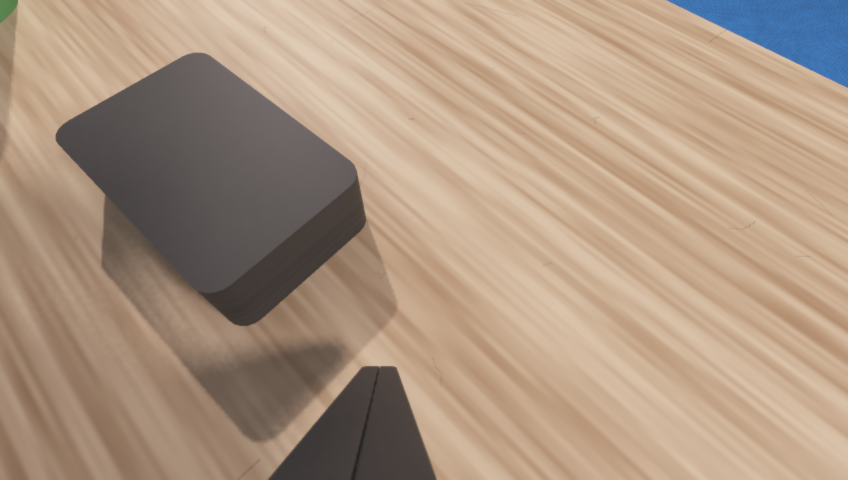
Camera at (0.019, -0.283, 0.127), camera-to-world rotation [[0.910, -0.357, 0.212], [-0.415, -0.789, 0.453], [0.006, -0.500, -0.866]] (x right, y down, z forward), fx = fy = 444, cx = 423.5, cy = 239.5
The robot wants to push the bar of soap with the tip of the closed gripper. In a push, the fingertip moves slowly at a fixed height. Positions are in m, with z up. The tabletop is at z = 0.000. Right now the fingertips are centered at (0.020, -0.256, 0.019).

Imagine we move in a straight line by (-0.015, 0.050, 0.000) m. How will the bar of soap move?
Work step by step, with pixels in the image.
The push goes from (379, 373) to (265, 232).
In the image, it goes mostly up.
The center of mass is at (218, 177). Projected to the push's height, it's at (210, 163).
The push's line passes through the center of mass.
Pushing up, through the center of mass, slides it with almost no turn.
Answer: It slides along with almost no turn.
